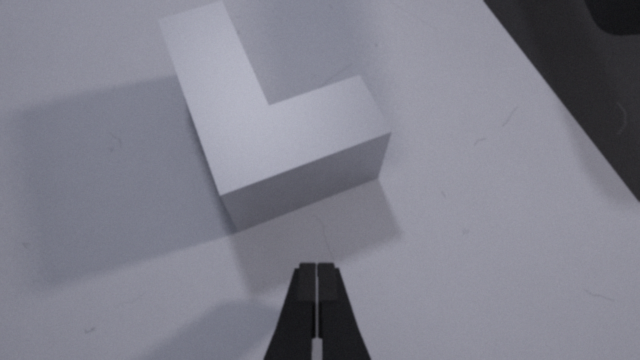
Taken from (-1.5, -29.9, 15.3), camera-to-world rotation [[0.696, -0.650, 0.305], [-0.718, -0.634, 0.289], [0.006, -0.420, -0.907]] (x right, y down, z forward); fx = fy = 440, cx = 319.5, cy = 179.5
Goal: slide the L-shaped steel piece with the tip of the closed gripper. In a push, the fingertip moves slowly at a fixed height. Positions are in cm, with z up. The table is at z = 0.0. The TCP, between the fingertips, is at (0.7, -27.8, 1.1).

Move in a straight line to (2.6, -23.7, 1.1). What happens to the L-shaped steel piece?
It slides along with almost no turn.

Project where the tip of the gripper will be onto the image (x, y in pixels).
(272, 162)

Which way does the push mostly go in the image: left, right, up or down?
up

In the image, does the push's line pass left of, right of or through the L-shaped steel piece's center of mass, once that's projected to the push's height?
Through it
